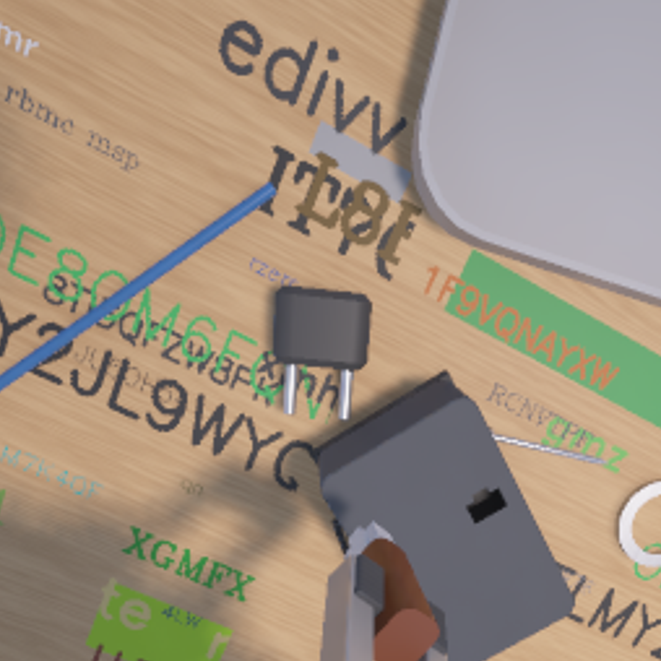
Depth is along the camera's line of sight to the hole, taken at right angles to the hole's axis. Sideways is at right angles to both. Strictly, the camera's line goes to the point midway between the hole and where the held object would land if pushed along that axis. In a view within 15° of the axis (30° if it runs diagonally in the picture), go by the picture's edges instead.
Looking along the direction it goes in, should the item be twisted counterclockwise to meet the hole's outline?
No.

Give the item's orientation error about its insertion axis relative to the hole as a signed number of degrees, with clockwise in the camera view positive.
-20°

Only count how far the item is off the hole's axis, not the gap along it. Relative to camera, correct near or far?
Far

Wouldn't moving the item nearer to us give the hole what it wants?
No

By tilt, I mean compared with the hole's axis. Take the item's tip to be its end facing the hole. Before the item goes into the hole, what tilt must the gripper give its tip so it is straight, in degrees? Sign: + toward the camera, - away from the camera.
-4°

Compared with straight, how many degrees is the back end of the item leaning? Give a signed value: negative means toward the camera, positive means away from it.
+4°

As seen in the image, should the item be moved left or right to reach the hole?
Right

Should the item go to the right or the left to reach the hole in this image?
The right

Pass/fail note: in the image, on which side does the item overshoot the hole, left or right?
Left
